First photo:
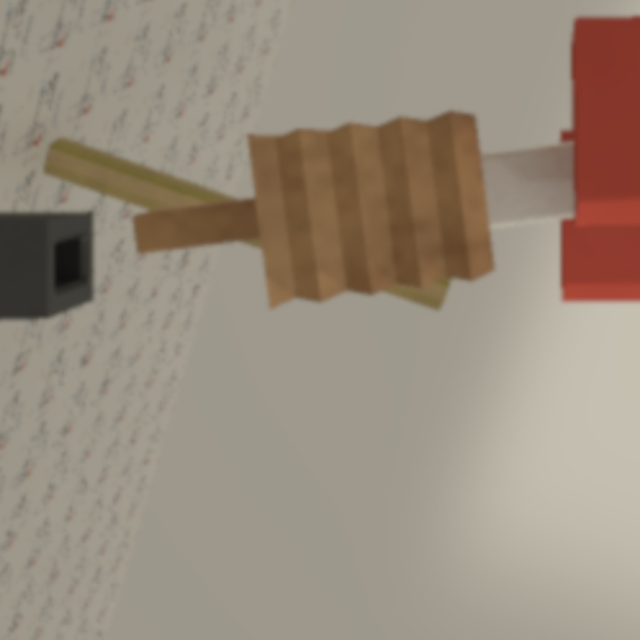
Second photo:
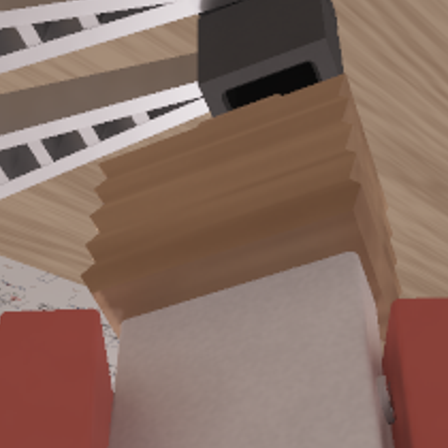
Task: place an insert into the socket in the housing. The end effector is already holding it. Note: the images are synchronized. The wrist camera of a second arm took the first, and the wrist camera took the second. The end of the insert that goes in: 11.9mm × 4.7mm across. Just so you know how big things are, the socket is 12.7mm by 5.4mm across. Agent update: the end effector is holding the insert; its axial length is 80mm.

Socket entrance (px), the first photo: (71, 262)
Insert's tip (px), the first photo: (145, 231)
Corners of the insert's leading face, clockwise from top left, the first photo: (131, 215), (153, 210), (157, 246), (136, 253)
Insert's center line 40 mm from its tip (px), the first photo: (486, 188)
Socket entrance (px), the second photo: (273, 94)
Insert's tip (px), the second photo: (244, 122)
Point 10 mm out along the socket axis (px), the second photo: (276, 140)
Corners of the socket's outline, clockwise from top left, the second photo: (224, 94), (311, 63), (322, 94), (237, 124)
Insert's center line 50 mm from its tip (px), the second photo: (246, 382)
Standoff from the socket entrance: 9.0 mm
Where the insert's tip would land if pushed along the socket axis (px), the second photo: (242, 81)
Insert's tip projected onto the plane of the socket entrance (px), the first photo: (63, 232)
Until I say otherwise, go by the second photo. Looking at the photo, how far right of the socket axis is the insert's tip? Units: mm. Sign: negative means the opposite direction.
-4.2
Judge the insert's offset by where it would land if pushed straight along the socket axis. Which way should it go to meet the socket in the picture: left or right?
Right
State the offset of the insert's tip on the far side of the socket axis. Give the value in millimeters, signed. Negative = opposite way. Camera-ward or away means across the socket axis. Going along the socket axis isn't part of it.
-2.7
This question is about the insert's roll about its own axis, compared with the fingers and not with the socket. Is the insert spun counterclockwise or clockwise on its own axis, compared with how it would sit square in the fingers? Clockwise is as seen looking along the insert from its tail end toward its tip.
Counterclockwise
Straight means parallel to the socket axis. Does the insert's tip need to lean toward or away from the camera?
It needs to lean toward the camera.
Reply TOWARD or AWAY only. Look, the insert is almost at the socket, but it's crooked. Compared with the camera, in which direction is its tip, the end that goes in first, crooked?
AWAY
